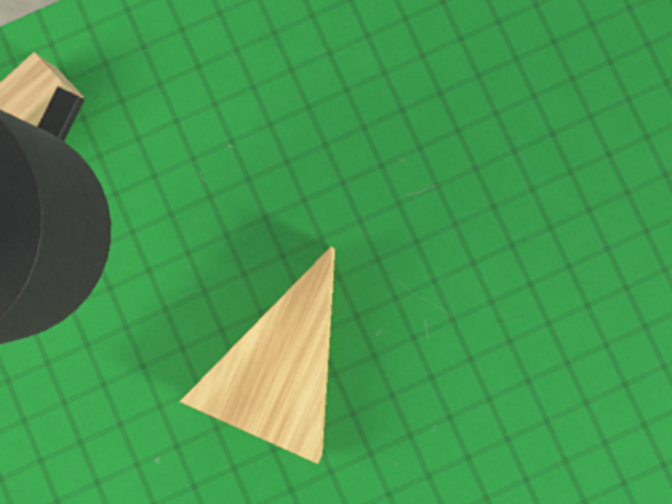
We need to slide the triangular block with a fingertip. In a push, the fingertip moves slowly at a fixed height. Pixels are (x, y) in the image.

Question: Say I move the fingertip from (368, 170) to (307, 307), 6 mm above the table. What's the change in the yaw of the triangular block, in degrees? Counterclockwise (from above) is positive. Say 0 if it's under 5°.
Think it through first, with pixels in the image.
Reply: In the image, it goes mostly down.
The center of mass is at (280, 367).
The push's line passes through the center of mass.
Pushing down, through the center of mass, slides it with almost no turn.
Answer: 0
